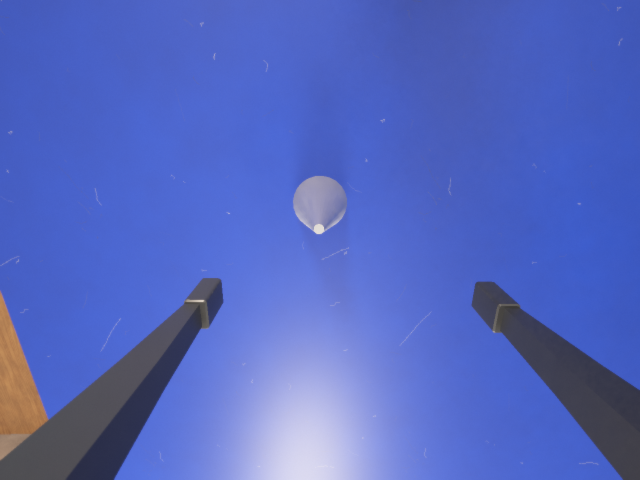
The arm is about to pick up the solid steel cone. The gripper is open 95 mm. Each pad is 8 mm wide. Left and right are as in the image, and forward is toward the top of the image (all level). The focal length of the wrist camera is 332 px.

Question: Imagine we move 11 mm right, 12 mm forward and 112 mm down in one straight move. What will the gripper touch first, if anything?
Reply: Nothing
